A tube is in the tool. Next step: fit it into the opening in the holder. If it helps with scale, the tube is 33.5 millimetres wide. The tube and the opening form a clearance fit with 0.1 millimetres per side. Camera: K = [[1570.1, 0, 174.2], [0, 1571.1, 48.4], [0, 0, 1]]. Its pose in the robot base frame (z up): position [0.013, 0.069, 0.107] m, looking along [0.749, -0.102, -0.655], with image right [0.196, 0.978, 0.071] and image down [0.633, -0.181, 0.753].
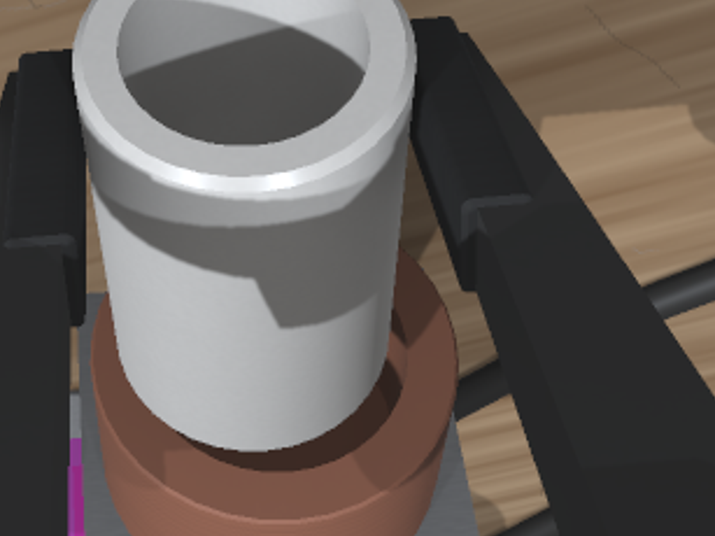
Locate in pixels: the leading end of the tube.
[252, 324]

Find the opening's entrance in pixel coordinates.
[273, 348]

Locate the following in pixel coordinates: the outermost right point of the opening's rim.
[407, 353]

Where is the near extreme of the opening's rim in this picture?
[270, 472]

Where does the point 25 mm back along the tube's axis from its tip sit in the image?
[248, 209]

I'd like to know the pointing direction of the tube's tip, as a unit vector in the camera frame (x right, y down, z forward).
[0.05, 0.64, 0.76]

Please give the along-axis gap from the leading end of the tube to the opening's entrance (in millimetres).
7

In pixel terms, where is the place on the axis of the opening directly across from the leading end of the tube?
[274, 319]

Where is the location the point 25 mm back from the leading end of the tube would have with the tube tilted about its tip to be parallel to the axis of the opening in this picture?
[254, 206]

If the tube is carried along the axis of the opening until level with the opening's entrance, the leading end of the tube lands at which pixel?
[251, 352]

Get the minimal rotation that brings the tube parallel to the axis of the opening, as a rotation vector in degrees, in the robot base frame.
[0, -1, -2]

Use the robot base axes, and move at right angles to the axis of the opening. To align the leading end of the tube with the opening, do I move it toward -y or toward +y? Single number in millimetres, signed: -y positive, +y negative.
-3

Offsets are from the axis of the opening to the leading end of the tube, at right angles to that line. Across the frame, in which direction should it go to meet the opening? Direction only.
right

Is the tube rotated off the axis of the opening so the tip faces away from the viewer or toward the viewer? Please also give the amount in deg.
1.0 degrees away

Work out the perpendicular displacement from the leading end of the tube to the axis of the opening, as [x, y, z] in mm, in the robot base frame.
[0.5, 2.8, -0.4]

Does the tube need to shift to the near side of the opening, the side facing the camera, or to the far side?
far

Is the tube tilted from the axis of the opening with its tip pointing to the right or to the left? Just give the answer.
Right

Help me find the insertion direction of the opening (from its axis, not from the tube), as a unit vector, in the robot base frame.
[0.99, -0.17, 0.00]

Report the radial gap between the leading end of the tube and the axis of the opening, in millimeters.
3
